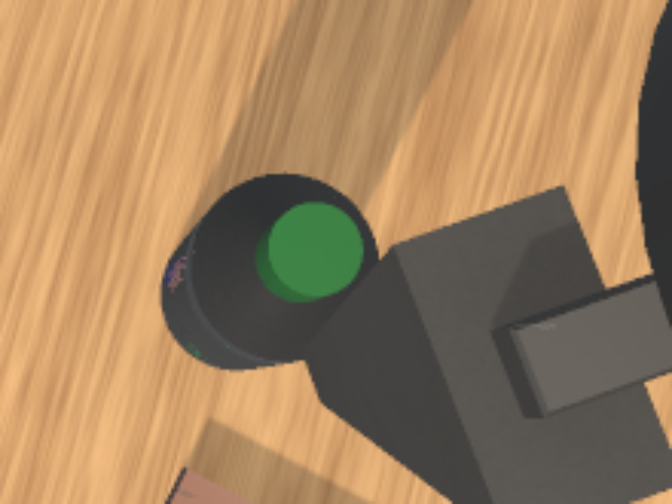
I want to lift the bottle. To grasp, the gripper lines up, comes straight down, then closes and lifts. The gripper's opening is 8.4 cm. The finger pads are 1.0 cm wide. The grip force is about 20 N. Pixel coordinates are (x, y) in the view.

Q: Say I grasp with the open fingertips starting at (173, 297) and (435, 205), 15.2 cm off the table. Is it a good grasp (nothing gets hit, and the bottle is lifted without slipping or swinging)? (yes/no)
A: yes
